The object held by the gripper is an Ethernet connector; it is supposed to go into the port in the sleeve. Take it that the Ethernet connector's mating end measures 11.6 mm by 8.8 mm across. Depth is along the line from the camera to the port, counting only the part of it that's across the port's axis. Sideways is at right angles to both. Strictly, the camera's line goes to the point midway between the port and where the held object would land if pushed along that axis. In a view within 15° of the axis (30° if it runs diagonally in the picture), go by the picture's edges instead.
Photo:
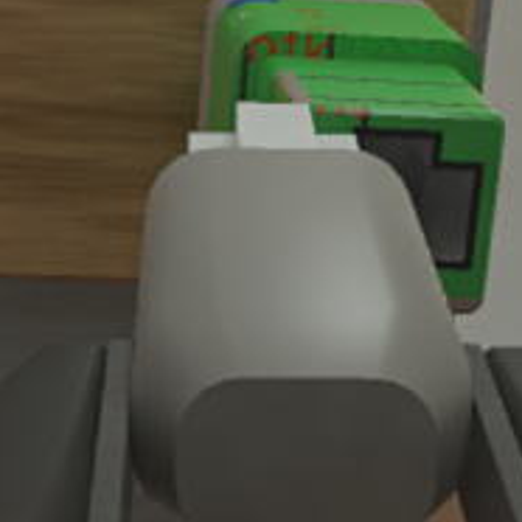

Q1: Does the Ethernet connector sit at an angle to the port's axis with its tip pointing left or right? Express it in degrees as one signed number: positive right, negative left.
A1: 4.5

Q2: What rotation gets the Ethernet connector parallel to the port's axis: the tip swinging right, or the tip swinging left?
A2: Left

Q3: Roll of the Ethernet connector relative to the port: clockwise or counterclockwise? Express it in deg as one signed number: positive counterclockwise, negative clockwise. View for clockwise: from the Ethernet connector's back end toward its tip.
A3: 3.8

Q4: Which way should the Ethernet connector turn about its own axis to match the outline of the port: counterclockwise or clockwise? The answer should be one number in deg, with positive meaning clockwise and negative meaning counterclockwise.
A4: 3.8

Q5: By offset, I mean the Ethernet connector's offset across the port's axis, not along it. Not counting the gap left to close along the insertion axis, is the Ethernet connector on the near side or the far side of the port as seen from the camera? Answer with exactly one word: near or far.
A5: near

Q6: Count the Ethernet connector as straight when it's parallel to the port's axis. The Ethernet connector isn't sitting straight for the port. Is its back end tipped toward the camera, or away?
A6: Toward

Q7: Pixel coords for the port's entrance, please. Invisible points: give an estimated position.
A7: (389, 212)

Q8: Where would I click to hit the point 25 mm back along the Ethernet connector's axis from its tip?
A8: (283, 282)

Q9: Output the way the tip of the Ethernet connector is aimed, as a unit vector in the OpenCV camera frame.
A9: [-0.01, -0.31, 0.95]

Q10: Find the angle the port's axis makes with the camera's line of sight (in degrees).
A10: 20.1

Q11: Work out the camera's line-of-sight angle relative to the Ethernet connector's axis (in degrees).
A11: 14.4

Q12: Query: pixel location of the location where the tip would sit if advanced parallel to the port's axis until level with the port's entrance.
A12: (265, 169)

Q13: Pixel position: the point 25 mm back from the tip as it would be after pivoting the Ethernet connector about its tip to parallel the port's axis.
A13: (327, 292)

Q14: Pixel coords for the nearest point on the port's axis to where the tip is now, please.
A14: (395, 222)
